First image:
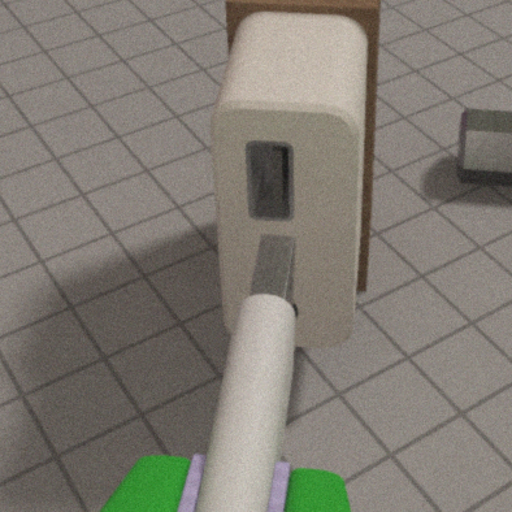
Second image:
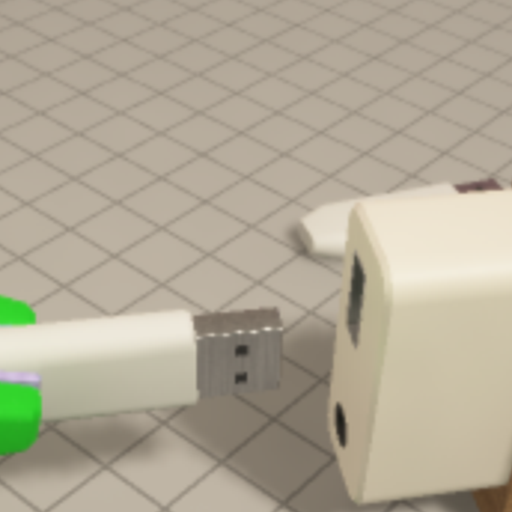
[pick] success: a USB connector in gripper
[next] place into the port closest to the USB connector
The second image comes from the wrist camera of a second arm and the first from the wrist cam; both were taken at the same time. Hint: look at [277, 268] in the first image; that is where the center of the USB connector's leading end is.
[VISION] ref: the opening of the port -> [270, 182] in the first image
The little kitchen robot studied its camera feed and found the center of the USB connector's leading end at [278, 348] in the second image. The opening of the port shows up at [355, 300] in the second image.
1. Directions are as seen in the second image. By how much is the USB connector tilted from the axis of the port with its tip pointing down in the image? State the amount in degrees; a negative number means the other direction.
0

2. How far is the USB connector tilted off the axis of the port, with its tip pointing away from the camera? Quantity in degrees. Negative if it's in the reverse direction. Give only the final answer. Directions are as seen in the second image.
0

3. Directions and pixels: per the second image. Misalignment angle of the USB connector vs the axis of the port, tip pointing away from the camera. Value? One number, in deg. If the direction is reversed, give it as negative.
0

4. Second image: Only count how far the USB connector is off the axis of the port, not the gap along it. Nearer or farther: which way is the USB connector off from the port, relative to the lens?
Farther

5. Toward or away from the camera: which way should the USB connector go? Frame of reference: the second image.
Toward the camera

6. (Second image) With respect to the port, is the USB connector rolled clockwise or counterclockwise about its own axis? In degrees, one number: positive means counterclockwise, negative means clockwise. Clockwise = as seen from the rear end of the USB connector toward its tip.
-2
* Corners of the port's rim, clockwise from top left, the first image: [249, 144], [288, 146], [289, 218], [253, 216]
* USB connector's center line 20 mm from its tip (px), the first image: [257, 388]
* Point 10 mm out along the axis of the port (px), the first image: [260, 230]
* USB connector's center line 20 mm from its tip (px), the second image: [134, 364]
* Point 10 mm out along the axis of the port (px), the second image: [285, 307]
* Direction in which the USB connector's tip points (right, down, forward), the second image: [0.98, -0.12, 0.18]
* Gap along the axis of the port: 11.2 mm
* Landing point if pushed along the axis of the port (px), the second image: [356, 340]
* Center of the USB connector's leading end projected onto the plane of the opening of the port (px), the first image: [287, 213]
